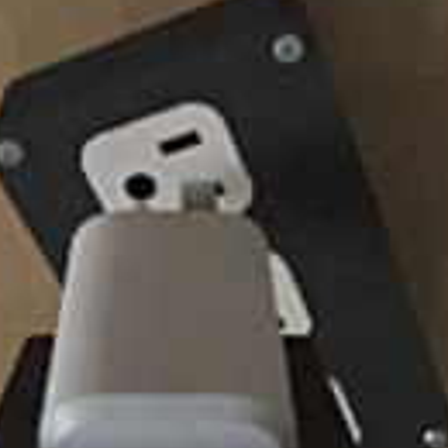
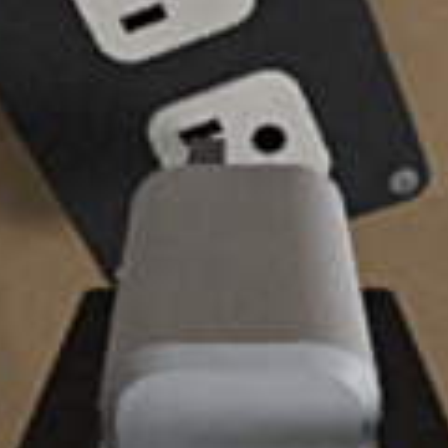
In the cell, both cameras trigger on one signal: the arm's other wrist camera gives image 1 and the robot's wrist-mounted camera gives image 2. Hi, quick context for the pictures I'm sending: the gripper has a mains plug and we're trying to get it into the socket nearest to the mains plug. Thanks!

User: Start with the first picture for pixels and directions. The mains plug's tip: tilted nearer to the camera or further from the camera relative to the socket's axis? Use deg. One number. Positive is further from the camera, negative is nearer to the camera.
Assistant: -1.3
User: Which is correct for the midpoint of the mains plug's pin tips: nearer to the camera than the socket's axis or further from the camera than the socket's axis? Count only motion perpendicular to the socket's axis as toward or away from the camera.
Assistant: further
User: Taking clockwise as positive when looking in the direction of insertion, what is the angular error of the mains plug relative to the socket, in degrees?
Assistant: 22.6°
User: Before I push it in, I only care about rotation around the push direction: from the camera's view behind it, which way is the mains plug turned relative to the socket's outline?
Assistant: Clockwise
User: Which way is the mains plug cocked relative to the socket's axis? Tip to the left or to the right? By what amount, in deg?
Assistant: 0.2° right
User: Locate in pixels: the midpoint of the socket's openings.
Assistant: (168, 177)
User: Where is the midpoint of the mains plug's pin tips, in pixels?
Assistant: (170, 210)
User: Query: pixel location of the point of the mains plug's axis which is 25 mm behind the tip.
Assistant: (169, 300)
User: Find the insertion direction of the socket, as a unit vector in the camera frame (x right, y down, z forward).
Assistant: [0.00, -0.47, 0.88]
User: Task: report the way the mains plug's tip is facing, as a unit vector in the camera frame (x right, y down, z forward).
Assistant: [0.01, -0.49, 0.87]
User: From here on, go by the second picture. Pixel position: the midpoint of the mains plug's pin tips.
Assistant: (237, 172)
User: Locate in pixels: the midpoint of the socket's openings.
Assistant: (239, 150)
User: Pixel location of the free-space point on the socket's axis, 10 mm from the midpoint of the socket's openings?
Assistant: (239, 180)
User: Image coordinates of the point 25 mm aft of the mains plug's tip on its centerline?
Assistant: (237, 260)
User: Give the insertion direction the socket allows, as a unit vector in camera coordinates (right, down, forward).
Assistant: [0.00, -0.43, 0.90]
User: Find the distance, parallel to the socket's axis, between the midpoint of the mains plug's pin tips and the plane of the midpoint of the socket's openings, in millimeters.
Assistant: 10 mm
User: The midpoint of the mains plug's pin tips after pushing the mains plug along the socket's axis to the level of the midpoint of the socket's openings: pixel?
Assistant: (237, 143)
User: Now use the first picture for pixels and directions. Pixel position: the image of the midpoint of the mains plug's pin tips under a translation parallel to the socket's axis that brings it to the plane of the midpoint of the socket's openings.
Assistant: (170, 183)
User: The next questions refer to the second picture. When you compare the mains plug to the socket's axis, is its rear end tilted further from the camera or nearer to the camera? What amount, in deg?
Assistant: 1.3° nearer
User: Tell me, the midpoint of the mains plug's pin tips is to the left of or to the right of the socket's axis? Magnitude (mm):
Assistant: 0 mm
